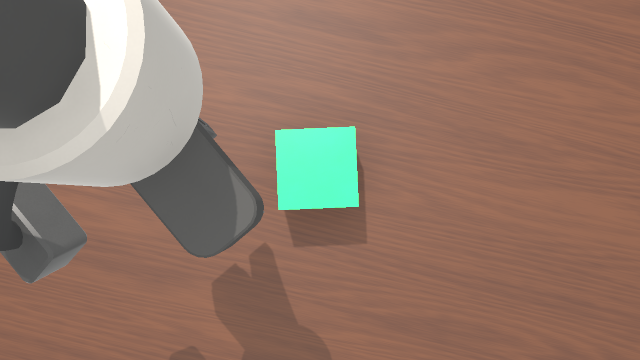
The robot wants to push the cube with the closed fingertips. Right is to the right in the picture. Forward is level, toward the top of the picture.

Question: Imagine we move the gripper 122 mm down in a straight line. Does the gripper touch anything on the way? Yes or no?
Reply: No
